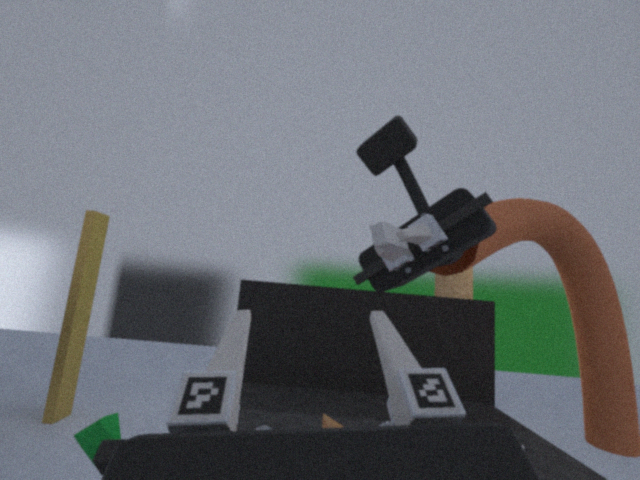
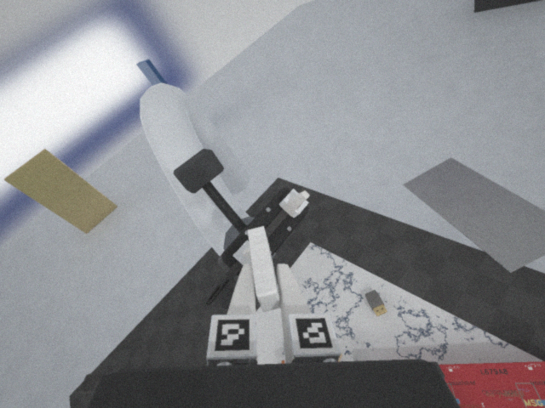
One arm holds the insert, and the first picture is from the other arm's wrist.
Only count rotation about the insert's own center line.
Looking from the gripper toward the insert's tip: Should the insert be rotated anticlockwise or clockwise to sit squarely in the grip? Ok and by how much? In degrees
clockwise, 16°
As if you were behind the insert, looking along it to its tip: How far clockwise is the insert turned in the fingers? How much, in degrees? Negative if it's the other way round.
-16
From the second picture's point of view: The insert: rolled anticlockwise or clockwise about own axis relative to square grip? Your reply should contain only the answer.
anticlockwise
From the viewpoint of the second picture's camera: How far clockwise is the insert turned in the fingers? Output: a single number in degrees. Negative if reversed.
-16
